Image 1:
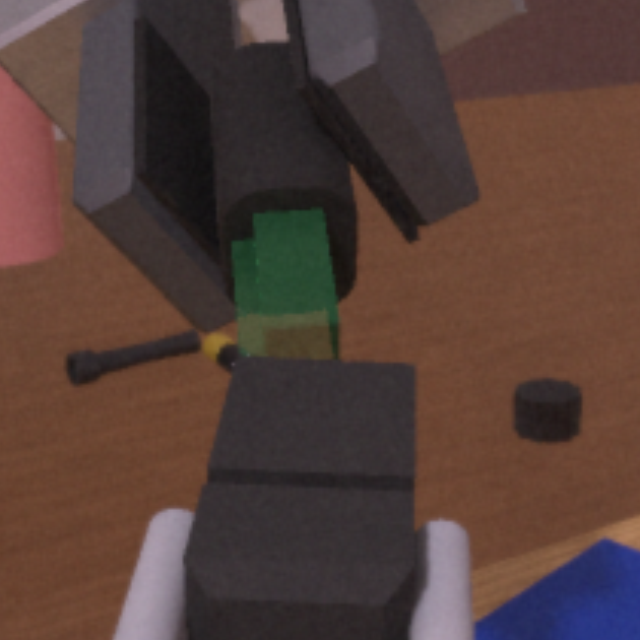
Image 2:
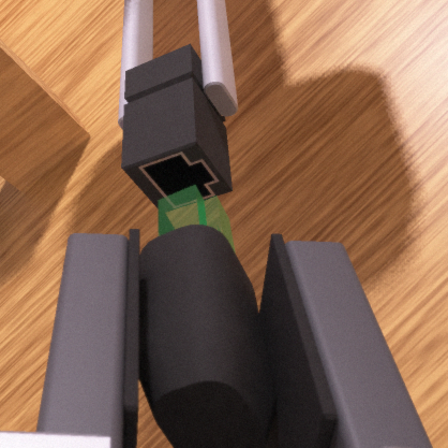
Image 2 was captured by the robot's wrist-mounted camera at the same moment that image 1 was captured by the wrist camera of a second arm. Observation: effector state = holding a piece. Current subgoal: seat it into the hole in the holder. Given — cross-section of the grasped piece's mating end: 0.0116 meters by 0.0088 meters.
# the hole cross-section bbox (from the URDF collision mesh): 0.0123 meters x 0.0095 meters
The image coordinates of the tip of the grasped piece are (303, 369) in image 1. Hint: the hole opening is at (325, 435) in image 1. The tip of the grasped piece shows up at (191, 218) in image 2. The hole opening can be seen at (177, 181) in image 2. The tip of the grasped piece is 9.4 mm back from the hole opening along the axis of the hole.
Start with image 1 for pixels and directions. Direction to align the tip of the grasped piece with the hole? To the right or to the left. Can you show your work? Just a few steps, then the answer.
Tip at (303, 369), hole at (325, 435)
Gap along the axis ≈ 9.4 mm
Pushed straight in, it lands at (293, 427)
Its miss has a component of 33.0 px to the left
Scale that way ≈ 12.12 px/mm
Offset = 33.0 / 12.12 = 2.7 mm
Final answer: right
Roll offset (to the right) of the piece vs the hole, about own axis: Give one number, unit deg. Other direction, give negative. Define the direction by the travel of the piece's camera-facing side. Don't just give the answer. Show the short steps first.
Across its tip, its midline runs from (253, 374) to (352, 365)
Matched to the hole, that would run from (253, 372) to (352, 366)
So it's rolled about 2° to the left
Final answer: -2
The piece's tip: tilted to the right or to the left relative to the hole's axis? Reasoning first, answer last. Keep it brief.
Tip at (303, 369)
30 mm back along its center line: (278, 155)
If it were straight, that would be at (326, 232)
The difference has a component of 56.5 px to the left
At about 9.34 px/mm, that's 56.5 / 9.34 = 6.0 mm
Its tail end leans asin(6.0 / 30) = 12° that way, so its tip points to the right
Final answer: right
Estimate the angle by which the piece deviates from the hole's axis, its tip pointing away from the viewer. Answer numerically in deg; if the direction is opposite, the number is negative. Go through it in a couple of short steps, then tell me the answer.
Tip at (303, 369)
30 mm back along its center line: (278, 155)
If it were straight, that would be at (326, 232)
The difference has a component of 75.8 px toward the viewer
At about 8.6 px/mm, that's 75.8 / 8.6 = 8.8 mm
Its tail end leans asin(8.8 / 30) = 17° that way, so its tip points away from the viewer
Final answer: 17
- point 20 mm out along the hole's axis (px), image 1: (339, 321)
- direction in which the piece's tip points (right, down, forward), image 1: [0.15, 0.73, -0.66]
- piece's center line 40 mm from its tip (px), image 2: (209, 421)
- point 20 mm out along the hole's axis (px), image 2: (180, 281)
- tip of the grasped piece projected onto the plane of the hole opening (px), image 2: (189, 174)
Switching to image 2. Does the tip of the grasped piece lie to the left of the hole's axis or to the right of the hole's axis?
right
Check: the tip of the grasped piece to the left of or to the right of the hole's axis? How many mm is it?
right, 2.1 mm
